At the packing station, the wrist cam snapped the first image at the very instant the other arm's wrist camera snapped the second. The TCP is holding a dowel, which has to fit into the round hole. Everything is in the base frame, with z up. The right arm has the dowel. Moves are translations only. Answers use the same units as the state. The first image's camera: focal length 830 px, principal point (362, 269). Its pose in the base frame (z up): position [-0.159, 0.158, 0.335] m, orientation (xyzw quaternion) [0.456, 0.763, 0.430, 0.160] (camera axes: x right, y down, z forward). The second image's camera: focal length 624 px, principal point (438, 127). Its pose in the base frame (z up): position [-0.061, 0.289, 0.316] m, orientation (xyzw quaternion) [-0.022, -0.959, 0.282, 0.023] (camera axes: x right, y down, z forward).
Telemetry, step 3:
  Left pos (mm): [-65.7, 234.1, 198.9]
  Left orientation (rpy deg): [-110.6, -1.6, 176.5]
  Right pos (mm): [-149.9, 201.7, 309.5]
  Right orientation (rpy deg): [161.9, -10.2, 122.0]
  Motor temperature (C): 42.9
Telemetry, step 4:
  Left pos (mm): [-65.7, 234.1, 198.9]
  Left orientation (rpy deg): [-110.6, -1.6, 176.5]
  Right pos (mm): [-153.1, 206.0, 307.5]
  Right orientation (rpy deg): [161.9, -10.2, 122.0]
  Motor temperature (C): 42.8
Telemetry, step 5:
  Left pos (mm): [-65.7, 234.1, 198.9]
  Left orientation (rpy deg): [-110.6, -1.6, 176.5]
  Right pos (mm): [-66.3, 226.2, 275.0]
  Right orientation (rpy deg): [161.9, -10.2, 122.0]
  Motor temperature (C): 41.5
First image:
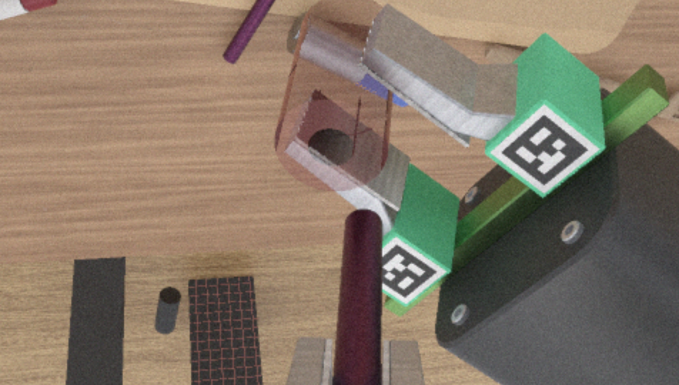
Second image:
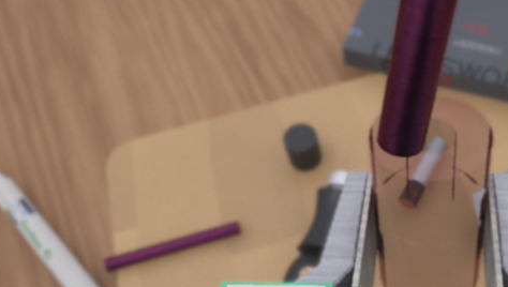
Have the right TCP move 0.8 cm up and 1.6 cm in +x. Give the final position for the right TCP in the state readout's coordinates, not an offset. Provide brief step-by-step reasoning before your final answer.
Now at [-66.3, 226.2, 275.0]
Move by [16.0, 0.0, 8.0]
x: -66.3 + 16.0 = -50.3
y: 226.2 + 0.0 = 226.2
z: 275.0 + 8.0 = 283.0
So: [-50.3, 226.2, 283.0]

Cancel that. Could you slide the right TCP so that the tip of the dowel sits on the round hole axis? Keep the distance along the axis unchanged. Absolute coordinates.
[-71.7, 214.8, 271.9]

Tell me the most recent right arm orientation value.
[161.9, -10.2, 122.0]
